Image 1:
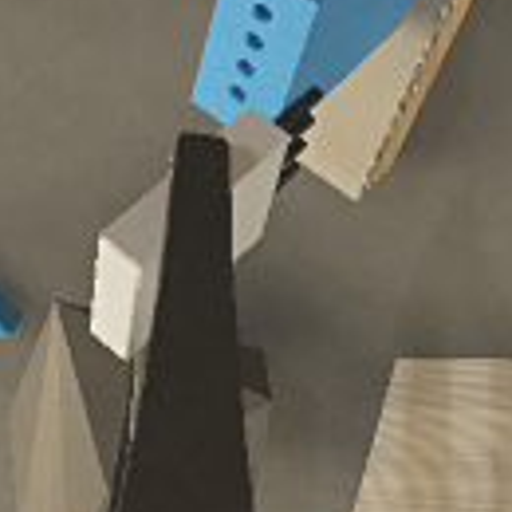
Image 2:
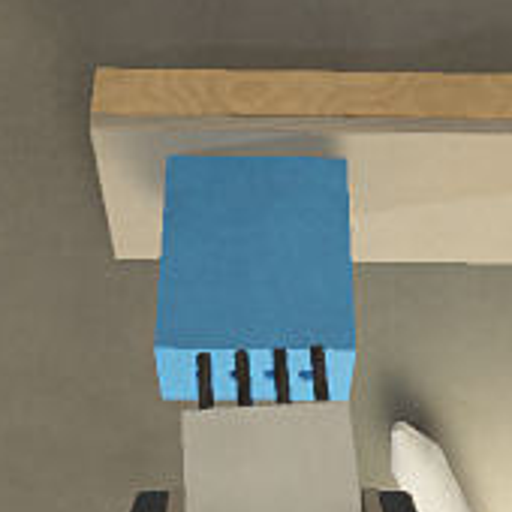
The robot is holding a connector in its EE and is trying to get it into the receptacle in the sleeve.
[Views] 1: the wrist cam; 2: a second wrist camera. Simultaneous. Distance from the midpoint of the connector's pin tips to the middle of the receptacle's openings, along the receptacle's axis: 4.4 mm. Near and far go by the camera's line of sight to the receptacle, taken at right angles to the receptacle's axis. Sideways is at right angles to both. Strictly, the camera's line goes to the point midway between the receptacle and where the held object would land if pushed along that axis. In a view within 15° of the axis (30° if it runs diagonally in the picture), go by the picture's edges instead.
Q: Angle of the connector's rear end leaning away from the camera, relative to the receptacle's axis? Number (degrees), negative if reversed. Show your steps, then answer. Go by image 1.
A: If it were straight, the connector would be seen about 50° from end-on
It's seen about 55° from end-on
Its rear end leans 55 - 50 = 5° away from the camera, so its tip points toward the camera
Answer: 5
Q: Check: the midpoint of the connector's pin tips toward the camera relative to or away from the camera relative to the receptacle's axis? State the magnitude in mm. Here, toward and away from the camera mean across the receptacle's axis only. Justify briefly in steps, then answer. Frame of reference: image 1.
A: Image 1: tip at [304, 130], receptacle at [249, 56]
Image 2: tip at [260, 352], receptacle at [255, 375]
Let g be the gap along the axis, d the offset away from image 1's camera, and s the offset downward in image 1
s ≈ 11.8 mm
In image 1 it looks 0.7 mm out along the axis: 0.76 g + 0.65 d - 0.03 s = 0.7
In image 2 it looks 0.6 mm across the axis (right is positive): 0.94 d + 0.33 s = 0.6
Solving: g = 4.4 mm, d = -3.5 mm
Answer: 3.5 mm toward
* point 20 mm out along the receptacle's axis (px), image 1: [154, 138]
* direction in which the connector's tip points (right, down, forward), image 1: [0.64, -0.59, 0.50]
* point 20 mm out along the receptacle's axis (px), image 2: [254, 496]
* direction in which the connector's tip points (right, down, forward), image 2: [-0.07, -0.91, 0.40]
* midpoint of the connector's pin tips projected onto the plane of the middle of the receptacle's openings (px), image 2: [260, 325]
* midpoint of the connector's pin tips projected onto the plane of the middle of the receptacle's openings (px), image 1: [323, 112]
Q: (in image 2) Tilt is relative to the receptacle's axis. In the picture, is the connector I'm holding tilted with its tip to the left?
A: Yes
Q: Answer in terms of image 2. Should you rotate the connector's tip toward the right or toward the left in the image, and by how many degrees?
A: Toward the right, 4°
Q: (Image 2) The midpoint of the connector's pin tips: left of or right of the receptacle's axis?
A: right
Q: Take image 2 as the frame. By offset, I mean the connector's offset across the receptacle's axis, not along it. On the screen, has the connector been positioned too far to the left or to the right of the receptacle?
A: It has been positioned too far to the right.
